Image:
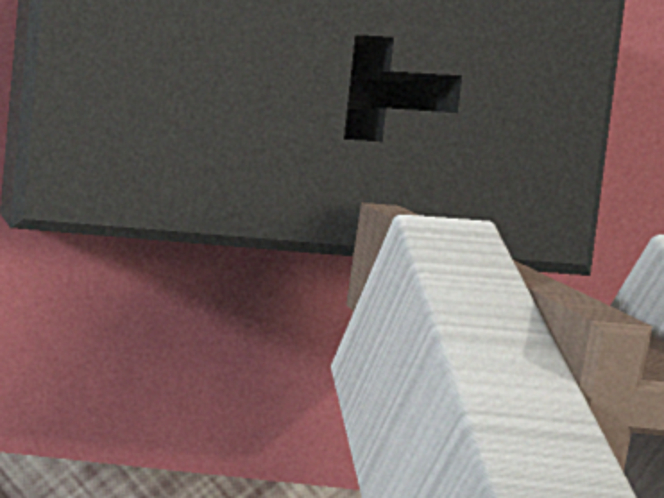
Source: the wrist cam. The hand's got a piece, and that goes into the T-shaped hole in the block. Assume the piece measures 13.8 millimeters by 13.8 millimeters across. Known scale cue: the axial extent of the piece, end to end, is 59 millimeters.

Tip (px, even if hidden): x=407, y=257
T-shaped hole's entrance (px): x=404, y=90
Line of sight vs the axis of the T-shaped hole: 21°
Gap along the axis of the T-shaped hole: 6.8 mm
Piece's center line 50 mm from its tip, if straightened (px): x=634, y=322
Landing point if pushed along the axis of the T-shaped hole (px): x=387, y=252

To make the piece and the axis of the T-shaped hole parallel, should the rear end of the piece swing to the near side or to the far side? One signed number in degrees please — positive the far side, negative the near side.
1

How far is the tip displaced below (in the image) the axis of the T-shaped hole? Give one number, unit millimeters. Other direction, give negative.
22.0

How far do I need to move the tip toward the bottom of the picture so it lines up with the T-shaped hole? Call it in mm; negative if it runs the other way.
-22.0

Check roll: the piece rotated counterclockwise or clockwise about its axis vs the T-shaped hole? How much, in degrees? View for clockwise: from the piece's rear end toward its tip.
0°

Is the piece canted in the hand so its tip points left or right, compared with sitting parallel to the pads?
Right
